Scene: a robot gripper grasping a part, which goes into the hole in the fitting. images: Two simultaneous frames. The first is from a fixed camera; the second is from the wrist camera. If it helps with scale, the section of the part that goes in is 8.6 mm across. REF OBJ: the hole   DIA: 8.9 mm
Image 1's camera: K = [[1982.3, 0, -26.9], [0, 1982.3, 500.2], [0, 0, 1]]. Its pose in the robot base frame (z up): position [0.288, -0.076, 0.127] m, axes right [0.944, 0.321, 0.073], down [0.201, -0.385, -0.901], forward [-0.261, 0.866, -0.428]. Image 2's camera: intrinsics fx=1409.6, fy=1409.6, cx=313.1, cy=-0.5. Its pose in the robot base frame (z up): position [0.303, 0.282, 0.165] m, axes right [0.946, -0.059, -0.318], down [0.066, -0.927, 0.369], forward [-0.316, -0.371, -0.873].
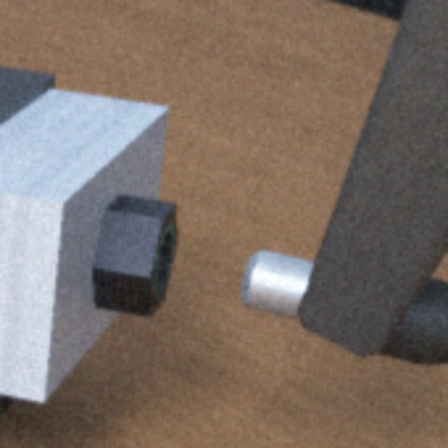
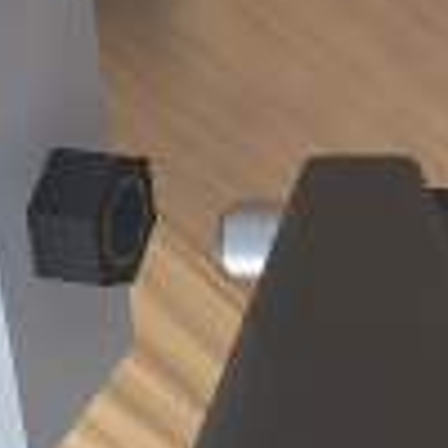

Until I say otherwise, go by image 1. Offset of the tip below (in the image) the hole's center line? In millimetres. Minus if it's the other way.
+0.3

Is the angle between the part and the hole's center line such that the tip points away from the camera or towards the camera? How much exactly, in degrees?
Towards, 4 degrees

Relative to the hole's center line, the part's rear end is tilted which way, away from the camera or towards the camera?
Away

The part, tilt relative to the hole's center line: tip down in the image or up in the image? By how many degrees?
Up, 4 degrees

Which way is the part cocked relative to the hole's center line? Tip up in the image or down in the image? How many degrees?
Up, 4 degrees
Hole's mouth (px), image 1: (163, 260)
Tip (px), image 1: (245, 276)
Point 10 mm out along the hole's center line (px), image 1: (230, 272)
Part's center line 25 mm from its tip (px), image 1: (416, 319)
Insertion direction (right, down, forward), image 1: [-0.94, -0.20, 0.26]
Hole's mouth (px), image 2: (126, 220)
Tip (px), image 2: (224, 237)
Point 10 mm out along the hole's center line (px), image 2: (205, 230)
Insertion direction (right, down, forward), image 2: [-0.95, -0.07, 0.32]
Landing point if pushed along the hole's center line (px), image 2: (127, 224)
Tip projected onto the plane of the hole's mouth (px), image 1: (162, 262)

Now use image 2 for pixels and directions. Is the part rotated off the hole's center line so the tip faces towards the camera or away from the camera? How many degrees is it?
Towards, 3 degrees

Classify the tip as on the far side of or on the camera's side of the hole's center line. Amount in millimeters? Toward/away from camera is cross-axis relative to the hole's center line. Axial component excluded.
Far side, 0.4 mm
